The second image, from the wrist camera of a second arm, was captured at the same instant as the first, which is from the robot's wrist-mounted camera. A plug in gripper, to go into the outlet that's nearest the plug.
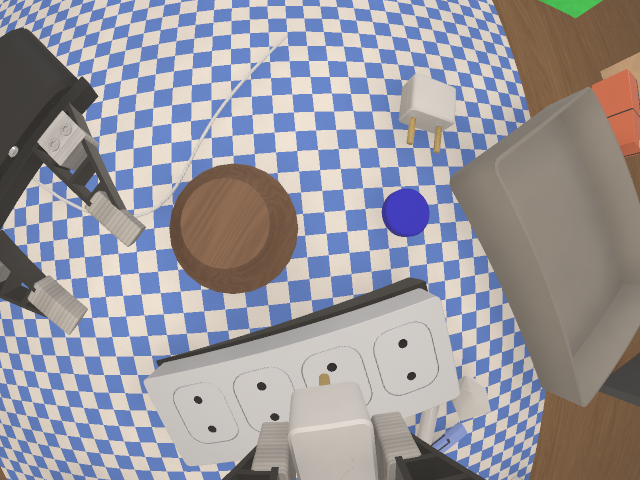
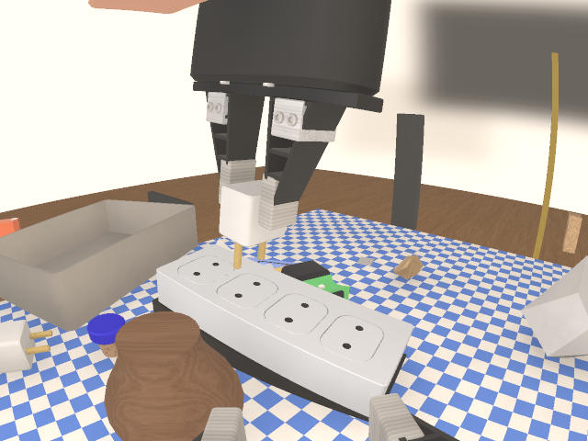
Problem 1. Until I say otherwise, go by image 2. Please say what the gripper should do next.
Turn the plug 9° anticlockwise, as seen from its rear end. Move the plug 8.1 mm further from the camera. Then guide it straight in.

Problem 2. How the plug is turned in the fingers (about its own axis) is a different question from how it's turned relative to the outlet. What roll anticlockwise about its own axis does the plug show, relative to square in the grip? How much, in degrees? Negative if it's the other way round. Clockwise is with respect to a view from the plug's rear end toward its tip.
4

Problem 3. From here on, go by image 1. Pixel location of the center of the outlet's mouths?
[337, 383]

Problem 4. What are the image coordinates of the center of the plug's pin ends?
[327, 397]

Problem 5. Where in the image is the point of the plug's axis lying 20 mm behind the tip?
[330, 422]

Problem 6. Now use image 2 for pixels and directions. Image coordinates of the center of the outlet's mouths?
[247, 289]

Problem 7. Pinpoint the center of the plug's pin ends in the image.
[249, 263]

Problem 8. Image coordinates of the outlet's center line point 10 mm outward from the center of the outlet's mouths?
[249, 275]

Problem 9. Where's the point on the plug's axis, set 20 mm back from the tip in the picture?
[252, 231]

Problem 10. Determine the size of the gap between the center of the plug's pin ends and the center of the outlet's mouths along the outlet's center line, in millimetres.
23.4

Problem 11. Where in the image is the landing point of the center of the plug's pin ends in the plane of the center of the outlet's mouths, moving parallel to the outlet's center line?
[246, 296]

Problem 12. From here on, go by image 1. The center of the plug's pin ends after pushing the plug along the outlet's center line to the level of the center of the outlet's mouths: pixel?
[324, 374]

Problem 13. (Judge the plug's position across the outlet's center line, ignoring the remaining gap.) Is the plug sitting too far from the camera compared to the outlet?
No

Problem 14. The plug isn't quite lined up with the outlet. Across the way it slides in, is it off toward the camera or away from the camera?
toward

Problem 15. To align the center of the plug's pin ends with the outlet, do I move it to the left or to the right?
right

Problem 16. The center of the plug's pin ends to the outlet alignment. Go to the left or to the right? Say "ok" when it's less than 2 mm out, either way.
right
